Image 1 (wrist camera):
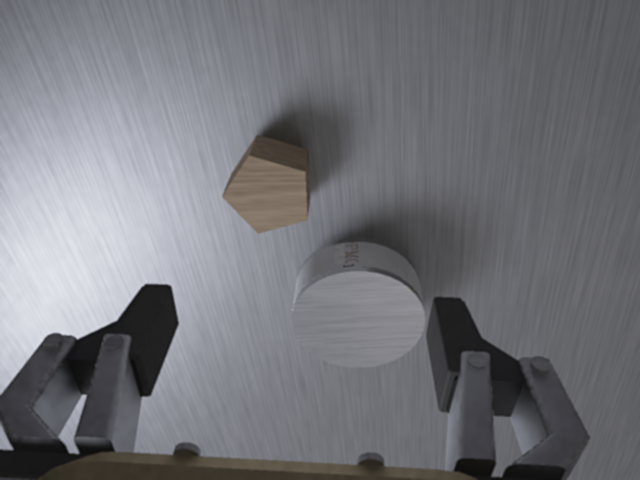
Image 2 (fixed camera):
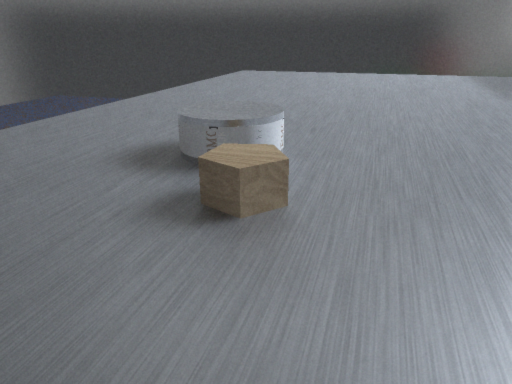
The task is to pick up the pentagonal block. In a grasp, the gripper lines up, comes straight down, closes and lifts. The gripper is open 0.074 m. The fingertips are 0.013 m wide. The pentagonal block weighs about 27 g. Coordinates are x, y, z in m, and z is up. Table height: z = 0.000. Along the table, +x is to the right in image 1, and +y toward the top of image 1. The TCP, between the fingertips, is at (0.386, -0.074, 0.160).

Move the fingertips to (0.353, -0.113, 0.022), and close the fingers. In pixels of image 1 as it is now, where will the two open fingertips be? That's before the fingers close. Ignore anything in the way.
(198, 188) and (328, 194)

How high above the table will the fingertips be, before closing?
0.022 m

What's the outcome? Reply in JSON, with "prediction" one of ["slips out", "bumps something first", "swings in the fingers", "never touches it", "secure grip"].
{"prediction": "secure grip"}

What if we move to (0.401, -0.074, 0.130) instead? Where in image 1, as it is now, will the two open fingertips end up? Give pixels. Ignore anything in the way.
(244, 246) and (462, 256)

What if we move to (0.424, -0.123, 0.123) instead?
(313, 336) and (496, 344)

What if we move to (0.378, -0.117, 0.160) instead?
(174, 398) and (389, 409)

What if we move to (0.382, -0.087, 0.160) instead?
(170, 335) and (410, 347)

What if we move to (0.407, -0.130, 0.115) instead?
(275, 332) and (448, 340)

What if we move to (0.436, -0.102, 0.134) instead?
(343, 319) and (547, 329)
